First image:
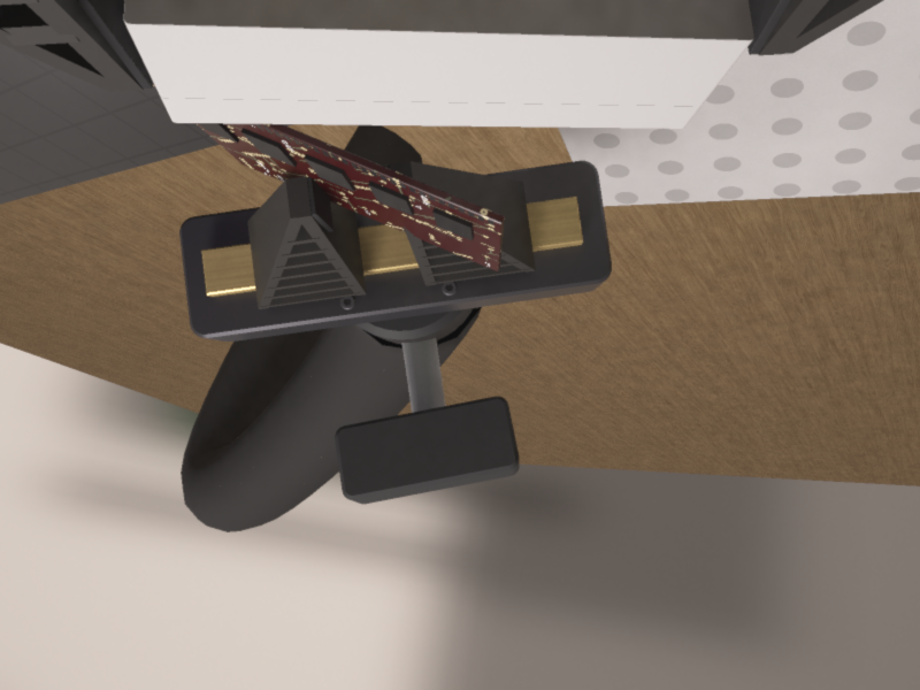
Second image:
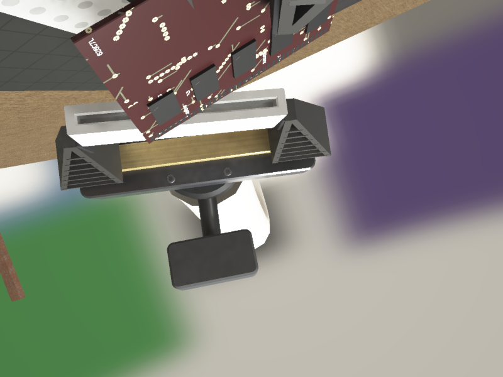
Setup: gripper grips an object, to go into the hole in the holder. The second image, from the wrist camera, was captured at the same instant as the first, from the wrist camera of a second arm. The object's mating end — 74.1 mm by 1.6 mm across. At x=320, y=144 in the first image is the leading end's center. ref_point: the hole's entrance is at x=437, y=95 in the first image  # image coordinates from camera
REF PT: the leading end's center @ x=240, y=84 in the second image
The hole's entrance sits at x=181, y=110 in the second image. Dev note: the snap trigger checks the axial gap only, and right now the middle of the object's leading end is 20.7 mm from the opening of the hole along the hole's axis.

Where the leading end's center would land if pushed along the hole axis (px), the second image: x=232, y=100
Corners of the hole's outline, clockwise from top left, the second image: x=77, y=115, x=275, y=98, x=276, y=105, x=78, y=123

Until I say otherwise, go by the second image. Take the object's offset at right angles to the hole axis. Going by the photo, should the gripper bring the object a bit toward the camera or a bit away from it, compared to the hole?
A bit toward the camera, 9.6 mm.

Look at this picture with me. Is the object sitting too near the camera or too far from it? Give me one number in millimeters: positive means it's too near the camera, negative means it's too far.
-9.6 mm

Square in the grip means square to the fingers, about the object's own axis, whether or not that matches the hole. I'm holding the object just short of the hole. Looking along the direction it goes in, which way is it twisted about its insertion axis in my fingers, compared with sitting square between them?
Counterclockwise

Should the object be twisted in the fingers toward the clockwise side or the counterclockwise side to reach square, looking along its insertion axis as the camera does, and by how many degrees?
the clockwise side, 30.9 degrees

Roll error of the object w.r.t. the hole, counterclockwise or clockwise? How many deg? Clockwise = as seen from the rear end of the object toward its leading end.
25.7 deg counterclockwise

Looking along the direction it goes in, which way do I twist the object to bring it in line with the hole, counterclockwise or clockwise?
Twist it 25.7° clockwise.
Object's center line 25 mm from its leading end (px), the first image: x=345, y=179
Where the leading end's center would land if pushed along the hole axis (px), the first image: x=312, y=81
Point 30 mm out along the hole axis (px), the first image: x=424, y=176
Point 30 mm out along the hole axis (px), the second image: x=182, y=86

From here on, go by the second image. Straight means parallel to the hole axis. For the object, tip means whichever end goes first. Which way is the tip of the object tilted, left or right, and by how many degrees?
Right, 12.4 degrees

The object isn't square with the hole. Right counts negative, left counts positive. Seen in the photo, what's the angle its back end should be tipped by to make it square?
-12.4°
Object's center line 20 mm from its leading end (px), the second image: x=238, y=52

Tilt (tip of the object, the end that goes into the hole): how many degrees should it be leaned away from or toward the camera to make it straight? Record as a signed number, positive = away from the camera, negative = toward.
5.9°
